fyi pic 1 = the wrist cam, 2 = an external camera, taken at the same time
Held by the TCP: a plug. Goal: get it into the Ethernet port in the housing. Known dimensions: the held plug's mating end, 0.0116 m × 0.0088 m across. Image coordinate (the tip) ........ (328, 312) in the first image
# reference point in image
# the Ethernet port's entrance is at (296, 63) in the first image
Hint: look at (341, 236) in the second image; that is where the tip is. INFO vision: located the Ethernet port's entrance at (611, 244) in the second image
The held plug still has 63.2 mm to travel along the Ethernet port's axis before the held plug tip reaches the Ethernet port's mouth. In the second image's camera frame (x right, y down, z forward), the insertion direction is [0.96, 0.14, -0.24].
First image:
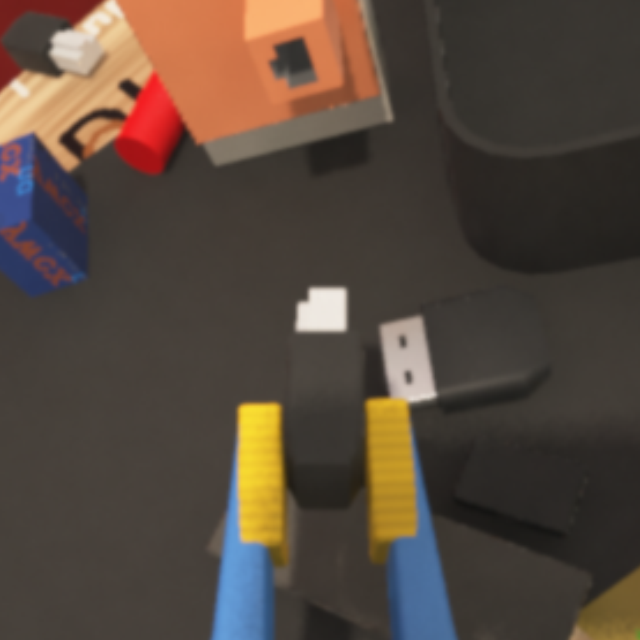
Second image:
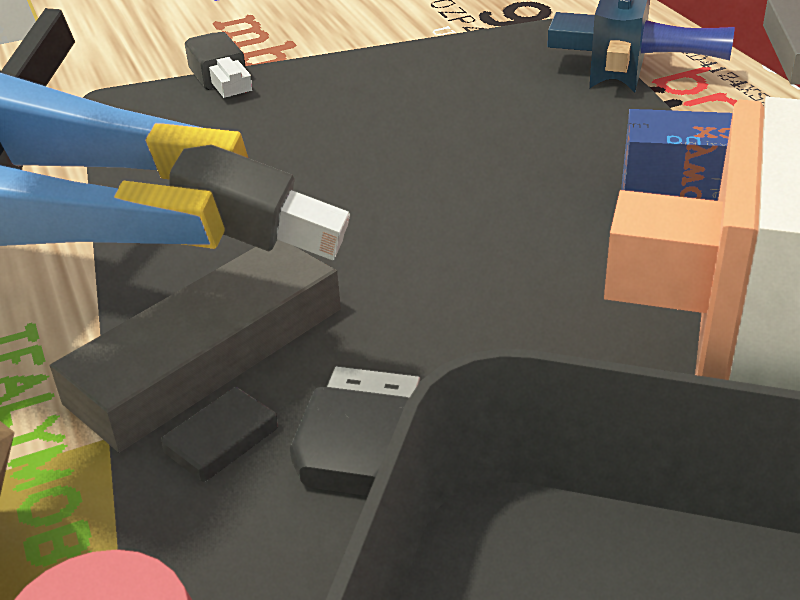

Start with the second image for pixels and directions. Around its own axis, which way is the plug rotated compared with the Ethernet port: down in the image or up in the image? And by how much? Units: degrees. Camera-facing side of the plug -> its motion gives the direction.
15° down
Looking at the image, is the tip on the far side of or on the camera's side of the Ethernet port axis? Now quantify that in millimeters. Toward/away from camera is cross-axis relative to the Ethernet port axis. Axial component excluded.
0.3 mm to the far side
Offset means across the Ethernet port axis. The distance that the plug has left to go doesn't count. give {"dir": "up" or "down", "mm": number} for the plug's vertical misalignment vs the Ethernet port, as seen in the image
{"dir": "down", "mm": 6.1}
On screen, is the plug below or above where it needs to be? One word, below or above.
below
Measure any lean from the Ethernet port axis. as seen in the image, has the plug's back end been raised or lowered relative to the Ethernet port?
it's been raised.
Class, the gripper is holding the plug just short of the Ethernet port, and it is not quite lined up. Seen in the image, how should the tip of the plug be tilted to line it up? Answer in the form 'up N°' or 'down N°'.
up 13°
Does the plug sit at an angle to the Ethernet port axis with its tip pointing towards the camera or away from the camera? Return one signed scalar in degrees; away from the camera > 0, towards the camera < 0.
11
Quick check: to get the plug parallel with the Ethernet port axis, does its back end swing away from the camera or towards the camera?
away
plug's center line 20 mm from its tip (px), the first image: (325, 385)
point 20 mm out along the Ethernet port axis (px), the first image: (298, 130)
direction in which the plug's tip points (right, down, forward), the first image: [0.05, -0.75, 0.66]
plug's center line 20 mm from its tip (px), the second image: (263, 207)
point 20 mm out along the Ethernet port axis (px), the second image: (523, 233)
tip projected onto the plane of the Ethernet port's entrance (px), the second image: (608, 271)
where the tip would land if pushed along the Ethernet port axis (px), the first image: (316, 78)
